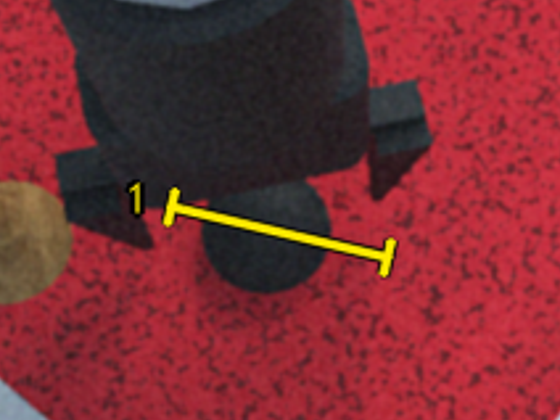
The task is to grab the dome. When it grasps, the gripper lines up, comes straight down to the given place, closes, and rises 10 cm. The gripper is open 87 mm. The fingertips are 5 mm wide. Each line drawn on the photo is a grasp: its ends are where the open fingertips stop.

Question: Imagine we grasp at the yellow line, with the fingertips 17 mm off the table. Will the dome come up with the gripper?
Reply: No
